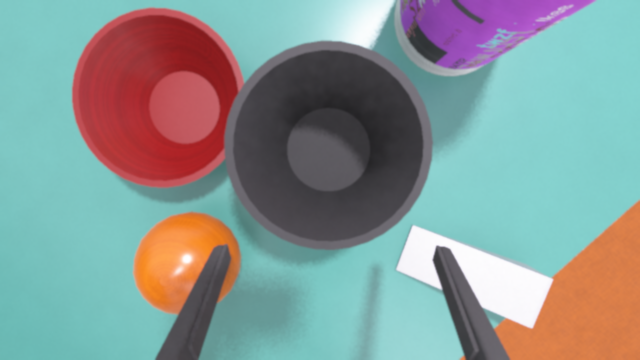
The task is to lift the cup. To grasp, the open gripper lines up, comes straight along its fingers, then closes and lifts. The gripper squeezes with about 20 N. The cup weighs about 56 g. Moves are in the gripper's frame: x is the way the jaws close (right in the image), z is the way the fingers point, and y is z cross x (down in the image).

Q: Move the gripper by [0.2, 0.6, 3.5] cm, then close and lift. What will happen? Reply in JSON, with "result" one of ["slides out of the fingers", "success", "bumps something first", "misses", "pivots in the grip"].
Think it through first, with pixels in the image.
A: Open fingertips: [253, 207] and [415, 207]
Their height above the table: 4.0 cm
Way in: clear.
The fingers overlap it by 2.8 cm from their tips.
They meet a corner or a slope.
That's too steep for friction to hold.
Answer: {"result": "slides out of the fingers"}

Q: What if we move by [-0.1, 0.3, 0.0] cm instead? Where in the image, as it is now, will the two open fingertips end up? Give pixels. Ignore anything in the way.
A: [229, 256] and [430, 257]

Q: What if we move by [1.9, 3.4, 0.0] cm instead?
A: [283, 303] and [461, 305]
